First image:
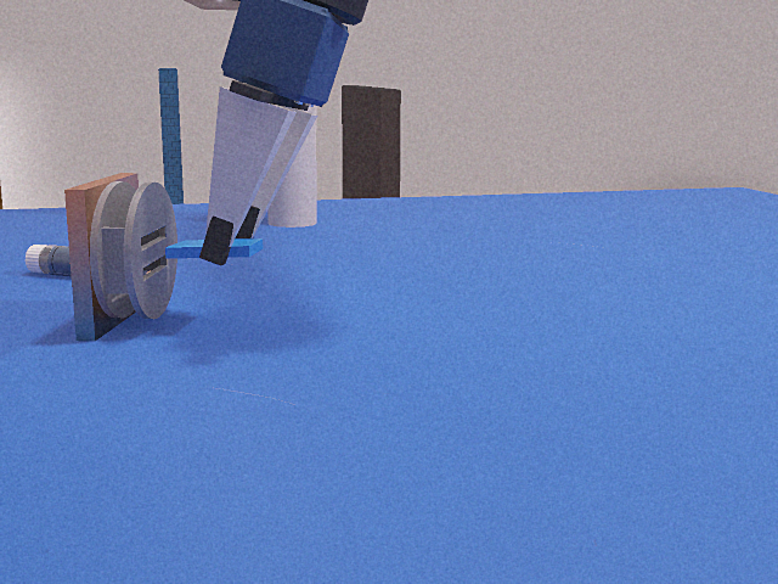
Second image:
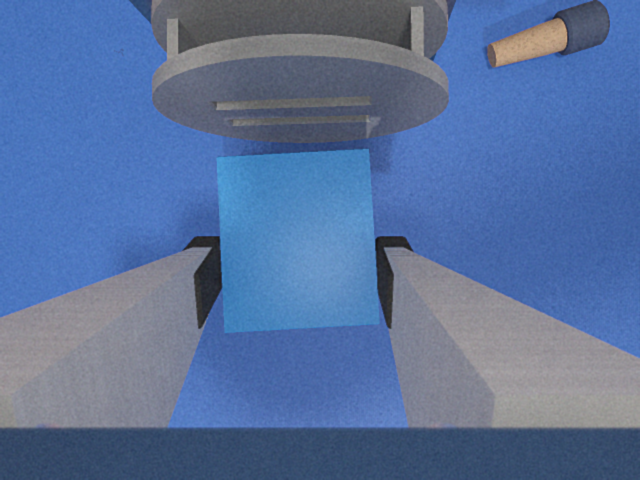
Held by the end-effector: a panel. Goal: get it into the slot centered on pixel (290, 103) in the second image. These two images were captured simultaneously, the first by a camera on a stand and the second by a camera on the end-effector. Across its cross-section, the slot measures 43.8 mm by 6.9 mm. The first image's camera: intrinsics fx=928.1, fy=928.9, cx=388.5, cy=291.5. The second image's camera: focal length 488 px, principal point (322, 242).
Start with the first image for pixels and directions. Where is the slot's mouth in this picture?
(154, 237)

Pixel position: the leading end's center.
(175, 249)

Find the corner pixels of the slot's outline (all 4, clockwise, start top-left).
(141, 238), (165, 226), (166, 236), (141, 250)

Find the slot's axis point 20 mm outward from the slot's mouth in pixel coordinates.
(186, 238)

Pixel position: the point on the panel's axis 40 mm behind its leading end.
(240, 247)

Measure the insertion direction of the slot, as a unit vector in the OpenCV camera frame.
[-1.00, -0.03, 0.09]

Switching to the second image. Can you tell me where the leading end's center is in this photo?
(293, 155)

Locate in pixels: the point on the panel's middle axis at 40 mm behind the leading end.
(300, 292)

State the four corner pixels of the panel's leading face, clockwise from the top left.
(216, 156), (368, 148), (366, 153), (221, 161)

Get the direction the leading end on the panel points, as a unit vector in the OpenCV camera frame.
[-0.06, -1.00, 0.05]

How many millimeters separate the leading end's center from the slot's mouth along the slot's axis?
13.1 mm

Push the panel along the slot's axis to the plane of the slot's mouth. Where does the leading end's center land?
(293, 110)

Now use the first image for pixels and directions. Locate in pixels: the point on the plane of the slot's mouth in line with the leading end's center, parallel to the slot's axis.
(154, 248)

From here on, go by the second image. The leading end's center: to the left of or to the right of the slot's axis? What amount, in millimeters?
right, 0.7 mm

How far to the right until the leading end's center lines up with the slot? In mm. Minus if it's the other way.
-0.7

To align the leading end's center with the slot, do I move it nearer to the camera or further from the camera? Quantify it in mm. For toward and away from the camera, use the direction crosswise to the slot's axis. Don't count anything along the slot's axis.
nearer, 6.7 mm

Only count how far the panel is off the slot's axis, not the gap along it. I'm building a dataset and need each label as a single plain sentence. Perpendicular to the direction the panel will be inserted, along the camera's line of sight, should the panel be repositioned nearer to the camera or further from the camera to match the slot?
It should be repositioned nearer to the camera.

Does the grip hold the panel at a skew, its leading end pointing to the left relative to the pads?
yes

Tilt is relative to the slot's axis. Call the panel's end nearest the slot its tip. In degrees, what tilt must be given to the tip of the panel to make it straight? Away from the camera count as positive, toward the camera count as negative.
-2.3°

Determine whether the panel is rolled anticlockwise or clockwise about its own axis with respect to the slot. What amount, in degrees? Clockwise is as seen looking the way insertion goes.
clockwise, 4.7°

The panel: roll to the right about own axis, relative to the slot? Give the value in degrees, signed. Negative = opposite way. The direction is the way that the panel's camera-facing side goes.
4.7

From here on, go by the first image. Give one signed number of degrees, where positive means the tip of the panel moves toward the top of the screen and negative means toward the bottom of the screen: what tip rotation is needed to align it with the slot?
2.4

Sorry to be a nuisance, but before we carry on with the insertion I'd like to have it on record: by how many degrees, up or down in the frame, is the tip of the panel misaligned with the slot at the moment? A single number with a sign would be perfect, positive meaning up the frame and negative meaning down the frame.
-2.4°

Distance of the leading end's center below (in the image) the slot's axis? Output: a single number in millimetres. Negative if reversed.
6.7

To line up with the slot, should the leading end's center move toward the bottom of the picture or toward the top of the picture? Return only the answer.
up
